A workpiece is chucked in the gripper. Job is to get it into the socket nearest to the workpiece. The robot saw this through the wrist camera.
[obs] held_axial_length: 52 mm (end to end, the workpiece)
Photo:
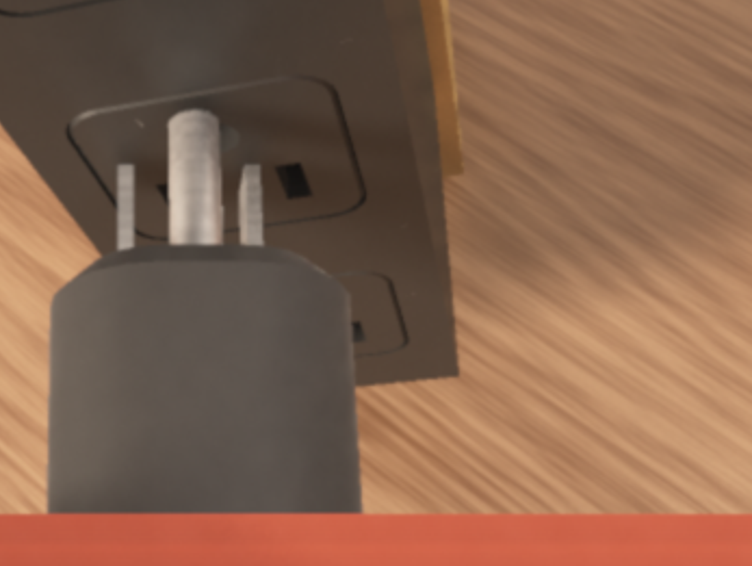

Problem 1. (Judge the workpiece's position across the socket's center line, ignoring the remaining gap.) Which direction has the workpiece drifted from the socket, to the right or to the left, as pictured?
It has drifted to the left.
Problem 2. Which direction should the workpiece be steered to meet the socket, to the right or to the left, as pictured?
It should be steered to the right.
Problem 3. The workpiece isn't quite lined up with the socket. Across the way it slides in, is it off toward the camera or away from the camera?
toward
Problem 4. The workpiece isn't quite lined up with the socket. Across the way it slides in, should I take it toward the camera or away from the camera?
away
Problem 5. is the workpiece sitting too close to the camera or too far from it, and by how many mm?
too close to the camera, 5.0 mm
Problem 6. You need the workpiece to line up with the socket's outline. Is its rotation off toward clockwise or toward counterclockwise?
It's off toward clockwise.
